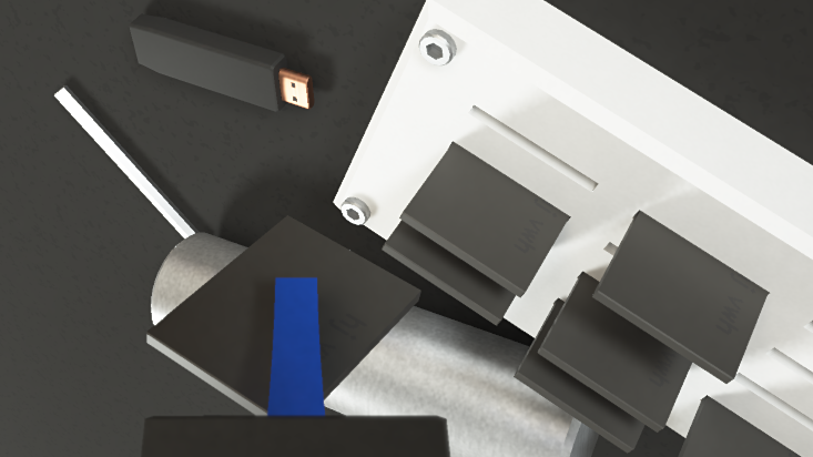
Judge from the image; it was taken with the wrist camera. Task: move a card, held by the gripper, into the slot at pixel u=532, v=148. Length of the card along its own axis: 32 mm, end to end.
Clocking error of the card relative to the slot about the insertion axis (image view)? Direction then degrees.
CCW 15 deg
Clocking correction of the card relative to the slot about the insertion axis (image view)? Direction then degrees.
CW 15 deg
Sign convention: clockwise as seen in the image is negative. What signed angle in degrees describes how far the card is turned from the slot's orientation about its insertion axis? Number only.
15
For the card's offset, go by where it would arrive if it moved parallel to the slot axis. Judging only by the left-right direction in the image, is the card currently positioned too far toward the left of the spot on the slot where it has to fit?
Yes
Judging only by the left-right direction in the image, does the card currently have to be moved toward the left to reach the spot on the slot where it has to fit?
No
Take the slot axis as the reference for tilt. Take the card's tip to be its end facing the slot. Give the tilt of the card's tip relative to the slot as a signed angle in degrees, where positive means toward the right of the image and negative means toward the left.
+8°
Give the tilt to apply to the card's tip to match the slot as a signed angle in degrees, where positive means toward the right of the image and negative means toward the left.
-8°
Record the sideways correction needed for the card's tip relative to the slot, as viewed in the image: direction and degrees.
Left, 8°
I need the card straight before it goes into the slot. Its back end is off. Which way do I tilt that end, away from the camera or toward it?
Away from the camera.
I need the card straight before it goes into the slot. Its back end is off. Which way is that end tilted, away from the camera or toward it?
Toward the camera.
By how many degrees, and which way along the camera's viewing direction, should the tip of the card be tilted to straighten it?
8° toward the camera
